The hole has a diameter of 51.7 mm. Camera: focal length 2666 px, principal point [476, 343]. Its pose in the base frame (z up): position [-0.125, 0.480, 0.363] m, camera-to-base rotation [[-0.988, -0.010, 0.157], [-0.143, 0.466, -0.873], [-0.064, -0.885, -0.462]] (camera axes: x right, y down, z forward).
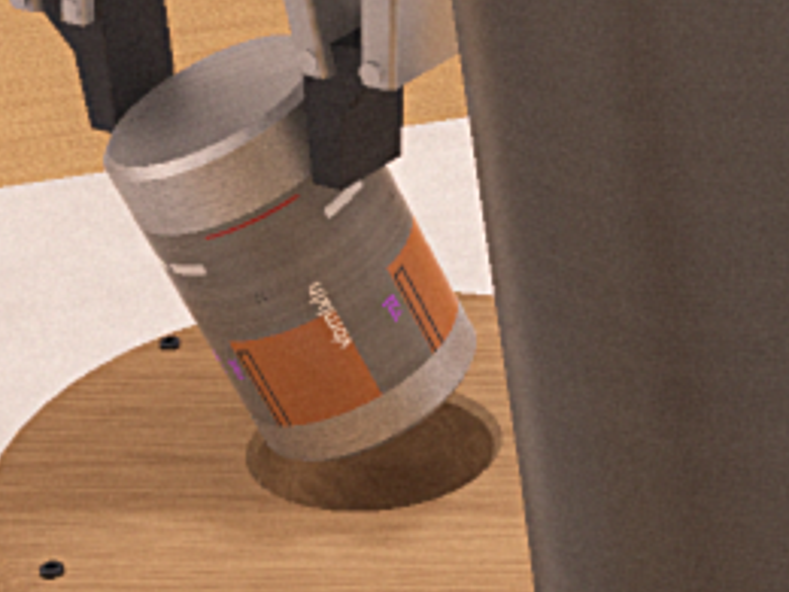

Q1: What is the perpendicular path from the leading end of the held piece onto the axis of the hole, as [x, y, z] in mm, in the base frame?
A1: [1.1, -0.4, 0.0]
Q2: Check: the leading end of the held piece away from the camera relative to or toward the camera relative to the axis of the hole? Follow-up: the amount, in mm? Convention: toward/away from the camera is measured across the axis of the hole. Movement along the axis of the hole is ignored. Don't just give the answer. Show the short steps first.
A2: Leading end at [373, 391], hole at [373, 444]
Gap along the axis ≈ 13.5 mm
Pushed straight in, it lands at [378, 445]
Its miss has a component of 1.6 px toward the camera
Scale that way ≈ 2.29 px/mm
Offset = 1.6 / 2.29 = 0.7 mm
So: toward, 0.7 mm
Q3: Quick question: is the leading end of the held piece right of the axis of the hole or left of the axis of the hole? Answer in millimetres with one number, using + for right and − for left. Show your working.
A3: Leading end at [373, 391], hole at [373, 444]
Gap along the axis ≈ 13.5 mm
Pushed straight in, it lands at [378, 445]
Its miss has a component of 4.5 px right
Scale that way ≈ 4.65 px/mm
Offset = 4.5 / 4.65 = 1.0 mm
So: +1.0
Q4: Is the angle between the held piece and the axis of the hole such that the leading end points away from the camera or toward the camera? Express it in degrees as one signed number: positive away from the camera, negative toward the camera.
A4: +1
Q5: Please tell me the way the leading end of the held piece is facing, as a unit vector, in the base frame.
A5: [-0.35, -0.10, -0.93]
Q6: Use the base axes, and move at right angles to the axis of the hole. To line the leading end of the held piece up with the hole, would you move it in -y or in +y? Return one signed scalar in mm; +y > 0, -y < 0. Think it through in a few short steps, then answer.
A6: Move right ≈ -1.0 mm, along [-0.98, -0.22, 0.00]
Move away from the camera ≈ 0.7 mm, along [0.22, -0.98, 0.00]
y: -1.0 × -0.22 + 0.7 × -0.98 = -0.5 mm
So: -0.5
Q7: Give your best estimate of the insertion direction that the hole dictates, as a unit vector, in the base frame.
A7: [0.00, 0.00, -1.00]
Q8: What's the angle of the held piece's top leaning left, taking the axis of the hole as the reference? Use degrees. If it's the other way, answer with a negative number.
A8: +21
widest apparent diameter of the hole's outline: 239 px
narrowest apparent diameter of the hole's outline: 118 px
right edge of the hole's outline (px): [493, 433]
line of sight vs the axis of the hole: 60 degrees
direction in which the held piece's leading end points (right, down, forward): [0.42, 0.78, 0.47]
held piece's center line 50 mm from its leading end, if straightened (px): [353, 176]
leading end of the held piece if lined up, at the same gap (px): [368, 389]
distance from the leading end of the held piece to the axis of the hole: 1.2 mm
